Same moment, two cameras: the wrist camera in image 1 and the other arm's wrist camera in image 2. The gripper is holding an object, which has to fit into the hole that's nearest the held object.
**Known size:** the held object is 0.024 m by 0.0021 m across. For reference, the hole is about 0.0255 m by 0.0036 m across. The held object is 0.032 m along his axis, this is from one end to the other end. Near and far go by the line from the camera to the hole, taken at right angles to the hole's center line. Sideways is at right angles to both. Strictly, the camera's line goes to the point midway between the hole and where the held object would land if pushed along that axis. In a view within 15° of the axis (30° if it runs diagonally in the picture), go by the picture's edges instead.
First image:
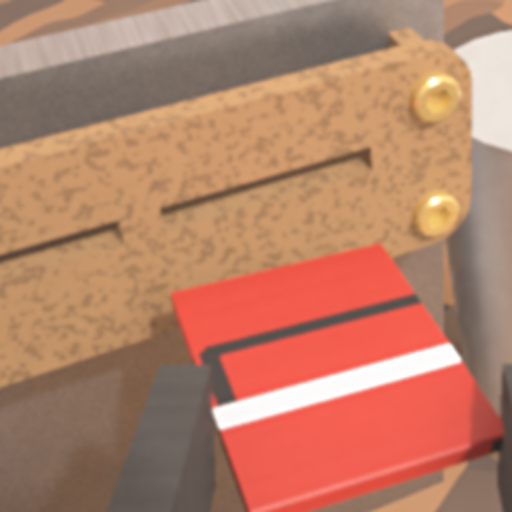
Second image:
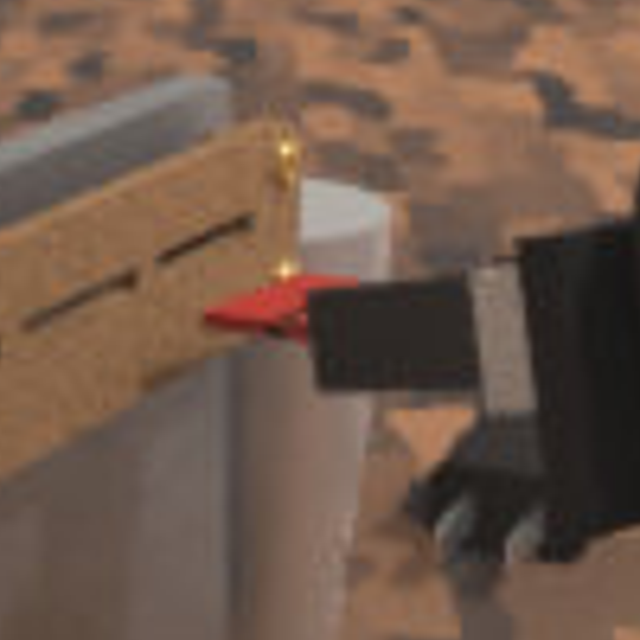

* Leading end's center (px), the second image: (251, 299)
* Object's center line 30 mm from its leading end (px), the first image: (377, 464)
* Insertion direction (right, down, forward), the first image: [-0.43, -0.50, 0.75]

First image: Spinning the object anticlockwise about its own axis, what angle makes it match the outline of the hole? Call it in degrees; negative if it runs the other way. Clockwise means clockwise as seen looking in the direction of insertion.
3

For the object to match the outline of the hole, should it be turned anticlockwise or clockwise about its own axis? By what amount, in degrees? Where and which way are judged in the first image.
Anticlockwise, 3 degrees

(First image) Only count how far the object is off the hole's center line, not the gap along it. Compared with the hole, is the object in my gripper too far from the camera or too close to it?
It's too far from the camera.

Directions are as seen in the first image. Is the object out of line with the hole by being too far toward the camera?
No
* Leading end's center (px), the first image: (279, 273)
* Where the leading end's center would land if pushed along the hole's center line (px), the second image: (195, 289)
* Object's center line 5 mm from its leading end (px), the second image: (284, 303)
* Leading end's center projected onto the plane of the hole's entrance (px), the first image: (254, 231)
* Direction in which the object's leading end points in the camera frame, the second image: [-0.84, -0.09, 0.54]
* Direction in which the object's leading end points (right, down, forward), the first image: [-0.37, -0.46, 0.81]

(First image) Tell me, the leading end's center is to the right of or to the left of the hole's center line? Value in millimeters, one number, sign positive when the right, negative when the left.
-4.2

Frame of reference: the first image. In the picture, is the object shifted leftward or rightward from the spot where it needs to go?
It's shifted leftward.
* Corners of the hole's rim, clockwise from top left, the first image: (159, 208), (371, 146), (372, 171), (164, 233)
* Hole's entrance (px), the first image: (270, 188)
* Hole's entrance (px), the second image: (205, 245)
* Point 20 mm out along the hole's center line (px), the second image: (342, 267)

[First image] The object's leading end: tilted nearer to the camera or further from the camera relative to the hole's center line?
Further

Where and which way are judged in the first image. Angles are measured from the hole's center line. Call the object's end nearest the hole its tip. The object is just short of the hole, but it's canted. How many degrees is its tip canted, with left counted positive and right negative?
-2°

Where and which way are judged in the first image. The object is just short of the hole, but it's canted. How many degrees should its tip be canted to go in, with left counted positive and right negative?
+2°

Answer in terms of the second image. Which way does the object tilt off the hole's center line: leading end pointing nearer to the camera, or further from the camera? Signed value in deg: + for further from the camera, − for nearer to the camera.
4
